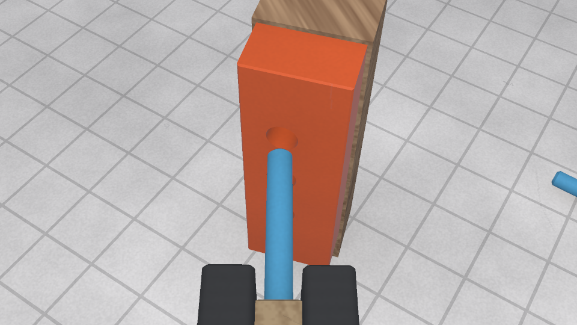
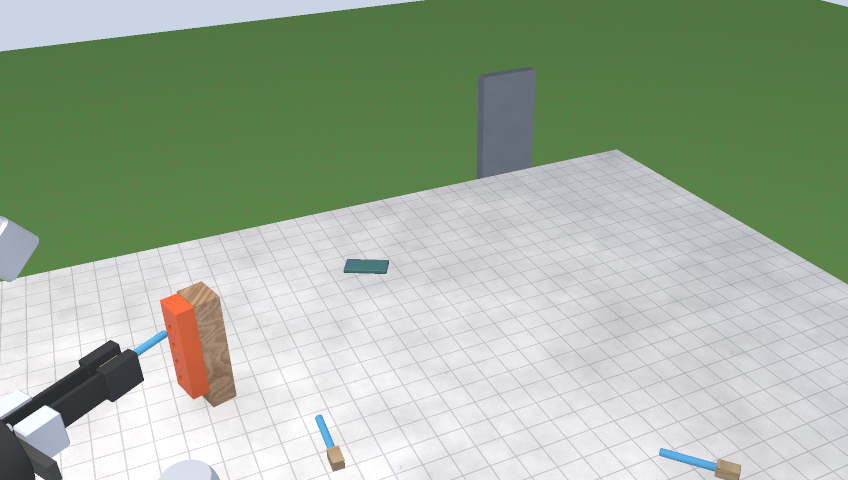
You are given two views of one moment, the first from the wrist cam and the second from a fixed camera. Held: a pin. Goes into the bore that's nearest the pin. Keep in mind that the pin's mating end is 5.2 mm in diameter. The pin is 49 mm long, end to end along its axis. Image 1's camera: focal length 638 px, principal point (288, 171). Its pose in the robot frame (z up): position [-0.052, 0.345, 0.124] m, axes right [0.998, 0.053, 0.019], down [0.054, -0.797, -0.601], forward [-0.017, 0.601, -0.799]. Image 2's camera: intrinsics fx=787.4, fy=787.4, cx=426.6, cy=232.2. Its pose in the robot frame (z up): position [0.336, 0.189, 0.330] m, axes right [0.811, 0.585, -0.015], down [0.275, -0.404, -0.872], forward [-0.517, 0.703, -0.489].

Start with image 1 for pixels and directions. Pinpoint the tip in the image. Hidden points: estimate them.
(279, 153)

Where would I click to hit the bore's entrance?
(282, 138)

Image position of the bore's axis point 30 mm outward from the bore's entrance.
(237, 256)

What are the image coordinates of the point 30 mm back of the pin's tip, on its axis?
(278, 283)

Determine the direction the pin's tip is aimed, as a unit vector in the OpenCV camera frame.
[0.00, -0.81, 0.59]

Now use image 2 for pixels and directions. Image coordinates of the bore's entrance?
(170, 329)

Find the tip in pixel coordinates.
(165, 332)

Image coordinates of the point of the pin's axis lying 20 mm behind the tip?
(141, 349)

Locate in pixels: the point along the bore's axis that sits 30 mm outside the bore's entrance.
(127, 348)

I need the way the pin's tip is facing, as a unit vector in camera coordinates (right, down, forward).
[0.54, -0.43, 0.72]

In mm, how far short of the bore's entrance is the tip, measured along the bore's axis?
4.0 mm

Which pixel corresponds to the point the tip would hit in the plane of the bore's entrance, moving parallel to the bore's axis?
(171, 330)

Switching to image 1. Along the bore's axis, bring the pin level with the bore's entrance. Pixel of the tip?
(285, 139)

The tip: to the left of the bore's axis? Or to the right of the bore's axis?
right

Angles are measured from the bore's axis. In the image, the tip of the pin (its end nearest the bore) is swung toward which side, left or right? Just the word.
left

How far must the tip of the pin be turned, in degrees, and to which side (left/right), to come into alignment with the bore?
15.7 degrees, right
